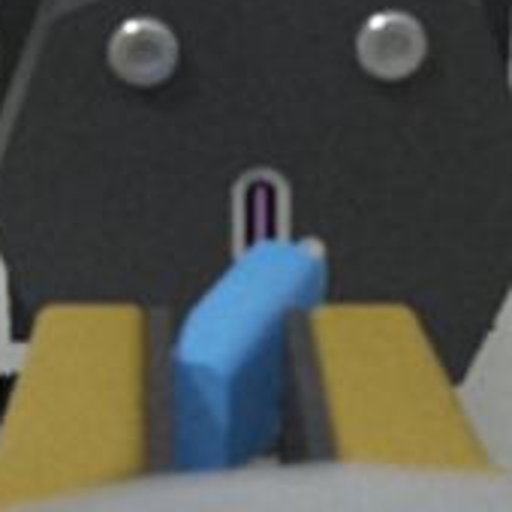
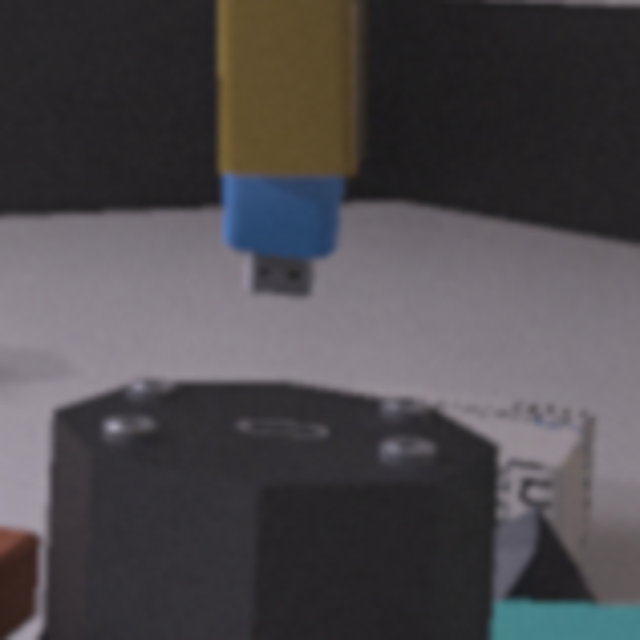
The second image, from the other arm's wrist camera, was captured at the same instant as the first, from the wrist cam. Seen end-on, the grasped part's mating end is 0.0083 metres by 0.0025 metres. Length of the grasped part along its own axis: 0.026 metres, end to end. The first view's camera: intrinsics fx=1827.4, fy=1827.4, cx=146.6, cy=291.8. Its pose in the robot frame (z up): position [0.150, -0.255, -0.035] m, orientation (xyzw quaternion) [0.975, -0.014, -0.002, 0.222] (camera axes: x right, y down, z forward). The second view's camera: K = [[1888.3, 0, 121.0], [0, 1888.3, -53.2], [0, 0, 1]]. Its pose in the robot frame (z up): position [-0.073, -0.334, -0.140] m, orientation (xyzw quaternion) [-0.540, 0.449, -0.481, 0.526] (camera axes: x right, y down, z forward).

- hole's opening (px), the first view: (260, 222)
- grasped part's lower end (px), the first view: (311, 280)
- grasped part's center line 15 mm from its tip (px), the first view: (248, 358)
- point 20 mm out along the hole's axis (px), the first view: (274, 316)
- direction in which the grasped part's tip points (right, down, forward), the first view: [0.41, -0.42, 0.81]
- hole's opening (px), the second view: (283, 428)
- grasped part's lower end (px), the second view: (278, 291)
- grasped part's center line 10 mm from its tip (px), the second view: (281, 221)
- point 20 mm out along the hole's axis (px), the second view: (290, 264)
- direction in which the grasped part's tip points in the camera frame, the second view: [0.00, 0.92, 0.40]
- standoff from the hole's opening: 16 mm
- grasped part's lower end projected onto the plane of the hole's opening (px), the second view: (272, 421)
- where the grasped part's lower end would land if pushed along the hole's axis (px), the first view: (297, 207)
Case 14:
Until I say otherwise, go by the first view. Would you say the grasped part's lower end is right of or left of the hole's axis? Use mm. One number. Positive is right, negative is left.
4
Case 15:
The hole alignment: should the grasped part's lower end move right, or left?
left
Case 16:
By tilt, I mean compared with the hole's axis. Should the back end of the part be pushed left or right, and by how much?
Right, 24°
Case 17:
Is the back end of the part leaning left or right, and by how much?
Left, 24°
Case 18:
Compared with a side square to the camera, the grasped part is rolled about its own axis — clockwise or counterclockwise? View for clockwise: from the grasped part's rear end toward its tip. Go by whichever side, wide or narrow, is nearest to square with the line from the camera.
counterclockwise
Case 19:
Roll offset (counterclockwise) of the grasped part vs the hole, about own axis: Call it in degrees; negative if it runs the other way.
-2
